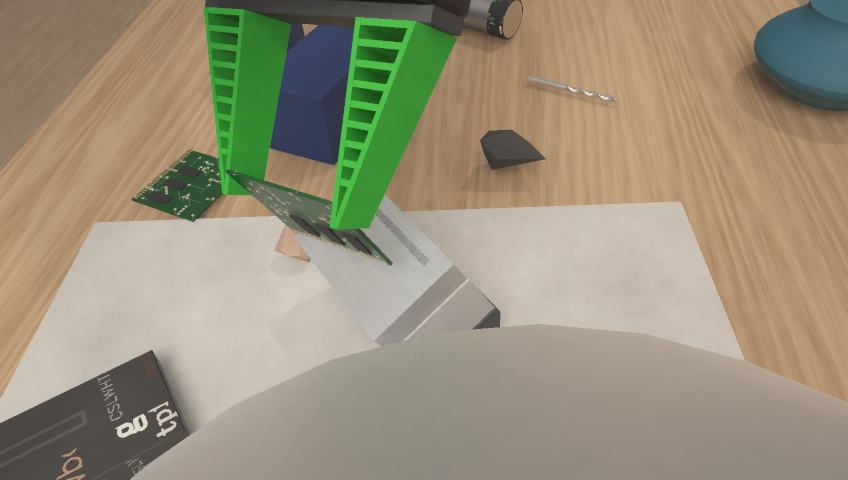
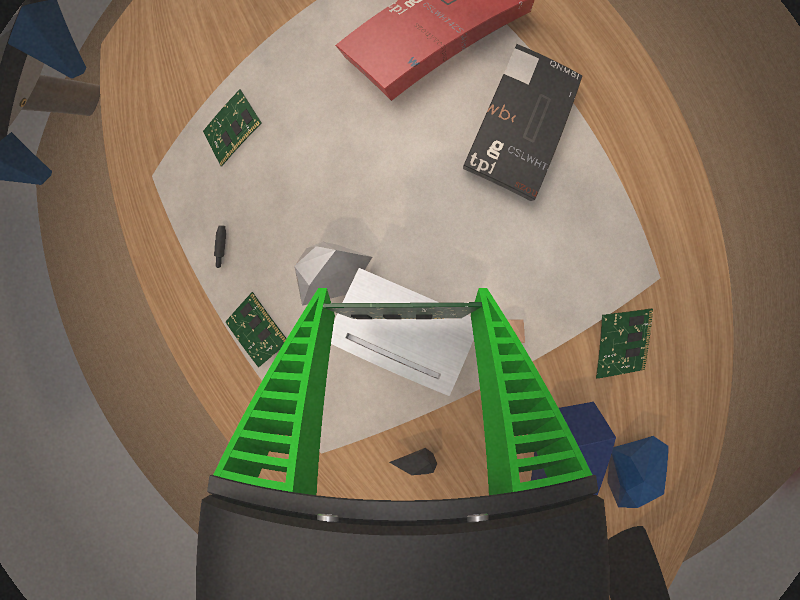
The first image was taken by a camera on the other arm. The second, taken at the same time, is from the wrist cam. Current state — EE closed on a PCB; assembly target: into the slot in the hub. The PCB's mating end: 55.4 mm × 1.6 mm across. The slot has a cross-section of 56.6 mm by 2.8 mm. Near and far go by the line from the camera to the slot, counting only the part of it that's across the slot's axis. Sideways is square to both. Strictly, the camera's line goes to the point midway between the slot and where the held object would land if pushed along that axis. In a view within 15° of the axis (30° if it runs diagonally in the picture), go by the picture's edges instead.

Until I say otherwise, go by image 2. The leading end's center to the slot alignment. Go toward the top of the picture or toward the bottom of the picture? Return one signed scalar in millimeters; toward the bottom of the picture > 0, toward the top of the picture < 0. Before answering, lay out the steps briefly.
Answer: Leading end at [407, 317], slot at [392, 356]
Gap along the axis ≈ 14.8 mm
Pushed straight in, it lands at [406, 320]
Its miss has a component of 36.5 px toward the top of the picture
Scale that way ≈ 1.8 px/mm
Offset = 36.5 / 1.8 = 20.3 mm
Answer: +20.3

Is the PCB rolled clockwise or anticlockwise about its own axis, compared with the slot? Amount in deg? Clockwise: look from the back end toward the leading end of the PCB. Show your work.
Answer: Across its leading end, its midline runs from [354, 317] to [459, 317]
Matched to the slot, that would run from [359, 296] to [455, 338]
So it's rolled about 24° anticlockwise
Answer: 24° anticlockwise

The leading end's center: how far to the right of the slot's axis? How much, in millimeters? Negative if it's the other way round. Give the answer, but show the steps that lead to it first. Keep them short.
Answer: Leading end at [407, 317], slot at [392, 356]
Gap along the axis ≈ 14.8 mm
Pushed straight in, it lands at [406, 320]
Its miss has a component of 13.8 px to the right
Scale that way ≈ 1.8 px/mm
Offset = 13.8 / 1.8 = 7.7 mm
Answer: +7.7

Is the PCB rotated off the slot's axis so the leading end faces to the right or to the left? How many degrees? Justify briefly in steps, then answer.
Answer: Leading end at [407, 317]
50 mm back along its center line: [401, 305]
If it were straight, that would be at [409, 303]
The difference has a component of 7.8 px to the left
At about 2.92 px/mm, that's 7.8 / 2.92 = 2.7 mm
Its back end leans asin(2.7 / 50) = 3° that way, so its leading end points to the right
Answer: 3° right

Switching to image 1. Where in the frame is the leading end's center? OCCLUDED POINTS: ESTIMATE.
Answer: [341, 246]

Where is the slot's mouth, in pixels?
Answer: [391, 226]

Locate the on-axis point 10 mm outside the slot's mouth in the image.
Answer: [380, 215]

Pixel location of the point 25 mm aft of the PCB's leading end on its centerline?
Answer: [312, 219]

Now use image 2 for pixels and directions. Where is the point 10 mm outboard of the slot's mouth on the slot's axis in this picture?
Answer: [392, 357]

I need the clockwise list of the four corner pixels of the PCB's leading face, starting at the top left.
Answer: [354, 316], [459, 315], [459, 318], [354, 319]

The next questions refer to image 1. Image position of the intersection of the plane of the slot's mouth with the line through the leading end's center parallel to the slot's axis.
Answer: [357, 260]
